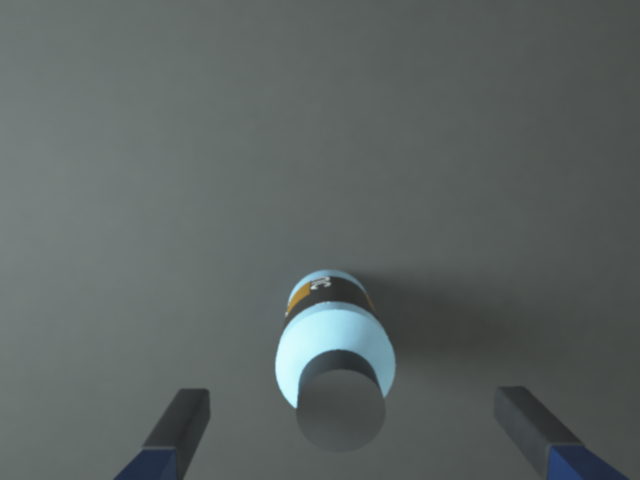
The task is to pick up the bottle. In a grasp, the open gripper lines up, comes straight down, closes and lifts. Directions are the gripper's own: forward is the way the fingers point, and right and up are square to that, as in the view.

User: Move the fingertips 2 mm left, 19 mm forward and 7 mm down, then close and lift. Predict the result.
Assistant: It's held firmly, and lifts cleanly.
